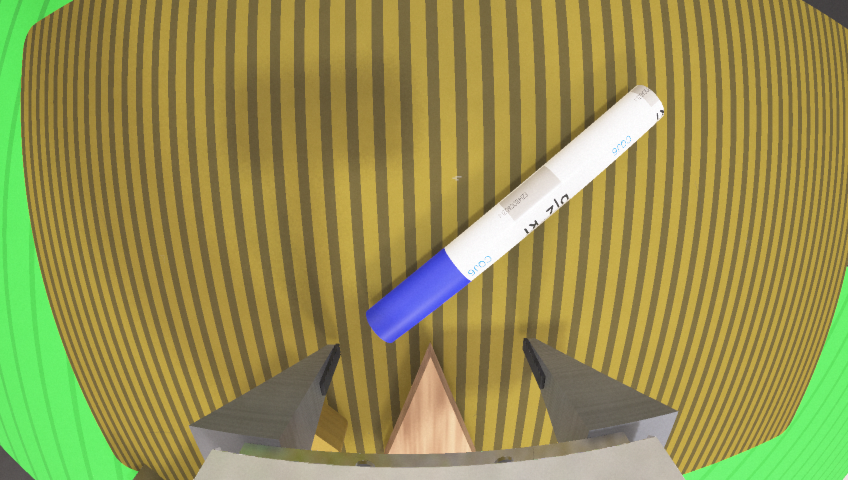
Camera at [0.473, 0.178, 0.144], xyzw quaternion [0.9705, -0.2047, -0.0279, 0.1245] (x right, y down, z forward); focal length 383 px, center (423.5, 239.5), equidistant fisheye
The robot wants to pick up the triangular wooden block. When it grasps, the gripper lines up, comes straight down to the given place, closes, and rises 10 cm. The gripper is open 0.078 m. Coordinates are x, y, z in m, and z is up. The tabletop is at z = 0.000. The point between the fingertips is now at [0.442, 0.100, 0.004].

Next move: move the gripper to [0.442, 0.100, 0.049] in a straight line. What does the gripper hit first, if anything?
Nothing
